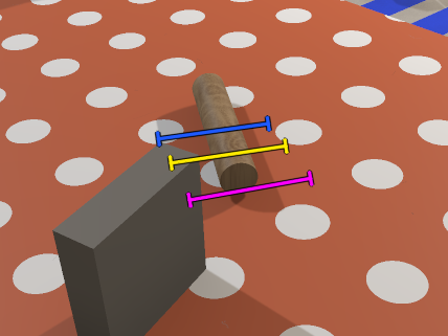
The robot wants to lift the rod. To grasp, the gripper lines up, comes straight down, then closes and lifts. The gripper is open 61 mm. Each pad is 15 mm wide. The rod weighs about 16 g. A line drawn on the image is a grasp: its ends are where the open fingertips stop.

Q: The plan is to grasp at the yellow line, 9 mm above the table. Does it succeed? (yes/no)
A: yes
